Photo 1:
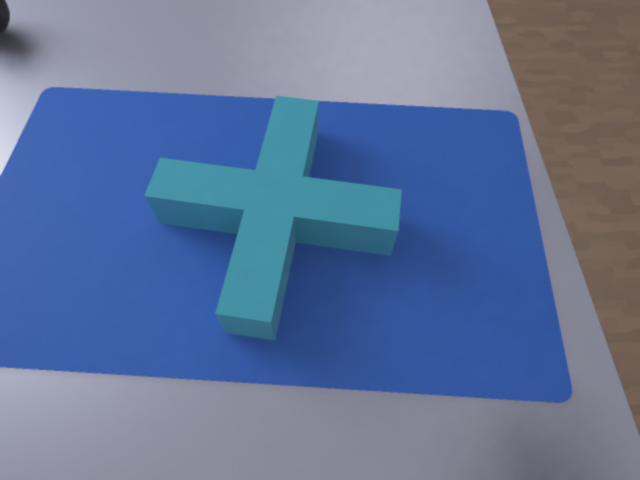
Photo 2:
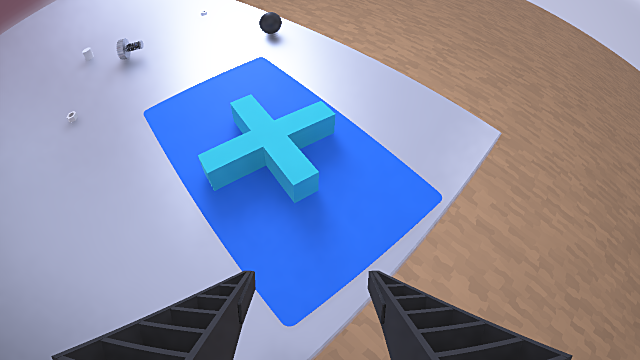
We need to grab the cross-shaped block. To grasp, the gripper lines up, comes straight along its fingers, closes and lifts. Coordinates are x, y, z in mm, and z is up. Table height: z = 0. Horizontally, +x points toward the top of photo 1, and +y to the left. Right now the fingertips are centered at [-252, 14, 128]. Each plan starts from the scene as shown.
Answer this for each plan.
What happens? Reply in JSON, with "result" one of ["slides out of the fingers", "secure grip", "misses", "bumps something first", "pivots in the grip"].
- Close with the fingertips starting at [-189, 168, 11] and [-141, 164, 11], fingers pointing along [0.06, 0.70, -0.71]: {"result": "secure grip"}
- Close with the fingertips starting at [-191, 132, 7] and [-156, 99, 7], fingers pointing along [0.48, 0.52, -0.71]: {"result": "slides out of the fingers"}
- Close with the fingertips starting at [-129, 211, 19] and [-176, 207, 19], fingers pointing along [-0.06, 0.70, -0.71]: {"result": "bumps something first"}
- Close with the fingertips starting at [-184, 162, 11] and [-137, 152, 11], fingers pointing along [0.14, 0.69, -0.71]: {"result": "secure grip"}
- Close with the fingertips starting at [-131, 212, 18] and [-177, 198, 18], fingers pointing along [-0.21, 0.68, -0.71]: {"result": "bumps something first"}
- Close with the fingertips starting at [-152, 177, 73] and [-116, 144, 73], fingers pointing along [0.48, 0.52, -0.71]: {"result": "misses"}
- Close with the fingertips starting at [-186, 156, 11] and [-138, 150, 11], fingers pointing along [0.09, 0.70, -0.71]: {"result": "secure grip"}
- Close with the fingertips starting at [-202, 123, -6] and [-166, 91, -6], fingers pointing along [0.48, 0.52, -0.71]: {"result": "bumps something first"}
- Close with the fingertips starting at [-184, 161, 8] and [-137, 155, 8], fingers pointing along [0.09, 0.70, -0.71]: {"result": "secure grip"}
